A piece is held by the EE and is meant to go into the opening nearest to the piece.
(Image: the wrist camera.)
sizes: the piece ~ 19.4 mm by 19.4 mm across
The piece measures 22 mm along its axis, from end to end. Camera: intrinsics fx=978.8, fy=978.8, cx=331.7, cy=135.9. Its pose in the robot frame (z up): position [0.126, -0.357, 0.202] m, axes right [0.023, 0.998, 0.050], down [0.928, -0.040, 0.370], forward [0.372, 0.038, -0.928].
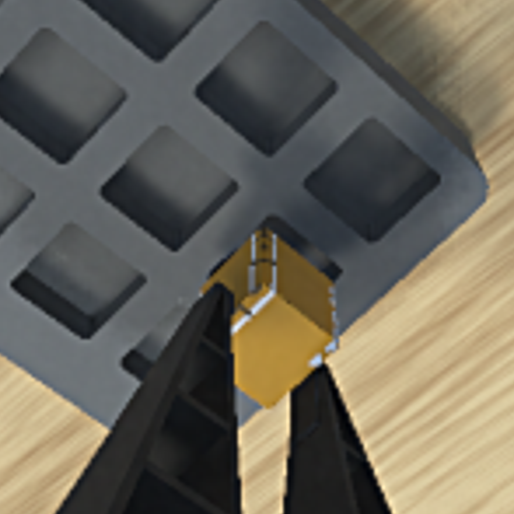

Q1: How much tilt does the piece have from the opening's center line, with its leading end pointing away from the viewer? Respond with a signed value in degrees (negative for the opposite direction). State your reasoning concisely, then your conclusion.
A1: If it were straight, the piece would be seen about 30° from end-on
It's seen about 30° from end-on
Its back end leans 30 - 30 = 0°
=> 0
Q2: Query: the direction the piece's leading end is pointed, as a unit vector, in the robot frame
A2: [0.00, 0.00, -1.00]
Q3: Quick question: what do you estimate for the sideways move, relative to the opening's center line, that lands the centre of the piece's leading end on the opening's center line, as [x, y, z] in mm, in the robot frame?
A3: [2.4, 1.5, 0.0]
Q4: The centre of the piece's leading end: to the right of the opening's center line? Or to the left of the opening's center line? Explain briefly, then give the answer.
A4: Leading end at (267,286), opening at (275,274)
Gap along the axis ≈ 8.8 mm
Pushed straight in, it lands at (267,264)
Its miss has a component of 7.9 px to the left
Scale that way ≈ 4.78 px/mm
Offset = 7.9 / 4.78 = 1.7 mm
=> Left
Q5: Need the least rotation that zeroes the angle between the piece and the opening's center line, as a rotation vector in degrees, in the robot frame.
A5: [0, 0, 0]
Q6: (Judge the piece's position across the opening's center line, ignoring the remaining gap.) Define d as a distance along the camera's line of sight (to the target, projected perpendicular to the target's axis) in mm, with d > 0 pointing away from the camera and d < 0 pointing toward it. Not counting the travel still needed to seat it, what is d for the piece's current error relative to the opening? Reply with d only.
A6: -2.3
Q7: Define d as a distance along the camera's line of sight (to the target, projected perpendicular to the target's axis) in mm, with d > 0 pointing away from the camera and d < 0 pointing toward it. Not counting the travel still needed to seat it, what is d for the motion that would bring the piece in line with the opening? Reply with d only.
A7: 2.3
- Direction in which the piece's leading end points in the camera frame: [-0.05, -0.37, 0.93]
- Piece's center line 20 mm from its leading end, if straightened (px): (265,342)
